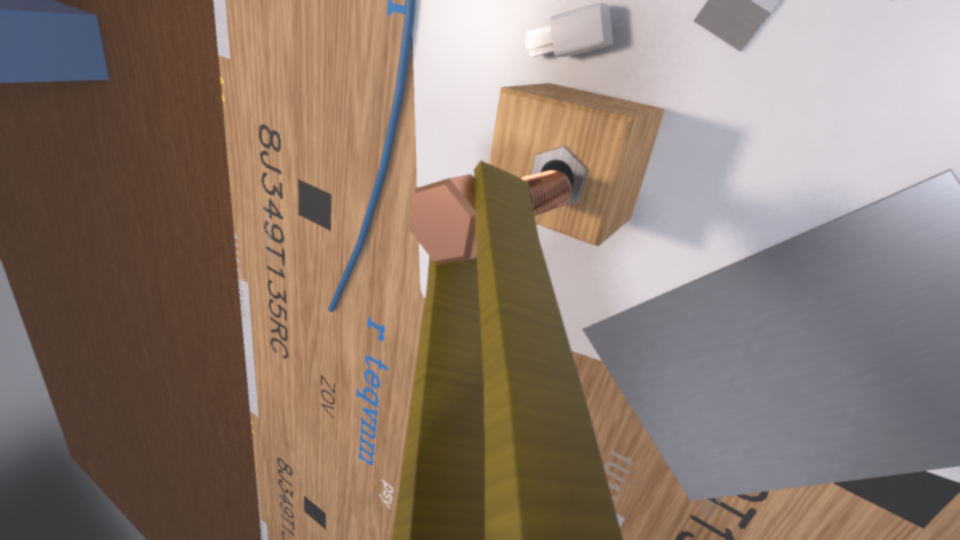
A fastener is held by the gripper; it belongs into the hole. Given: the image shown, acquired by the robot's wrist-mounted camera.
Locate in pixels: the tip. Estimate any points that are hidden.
(555, 189)
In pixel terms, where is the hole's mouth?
(556, 178)
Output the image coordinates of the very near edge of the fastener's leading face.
(569, 182)
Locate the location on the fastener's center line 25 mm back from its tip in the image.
(526, 197)
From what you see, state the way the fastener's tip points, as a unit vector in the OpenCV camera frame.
[0.57, -0.26, 0.78]
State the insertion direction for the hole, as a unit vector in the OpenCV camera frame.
[0.53, -0.33, 0.78]
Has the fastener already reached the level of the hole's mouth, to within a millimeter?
no
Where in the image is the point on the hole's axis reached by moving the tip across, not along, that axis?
(551, 180)
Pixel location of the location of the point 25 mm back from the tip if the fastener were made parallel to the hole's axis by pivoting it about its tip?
(529, 202)
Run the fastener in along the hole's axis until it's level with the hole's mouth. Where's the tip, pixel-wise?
(560, 186)
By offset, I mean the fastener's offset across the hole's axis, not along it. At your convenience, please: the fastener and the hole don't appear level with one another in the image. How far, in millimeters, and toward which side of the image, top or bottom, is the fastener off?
Toward the bottom, 4.1 mm
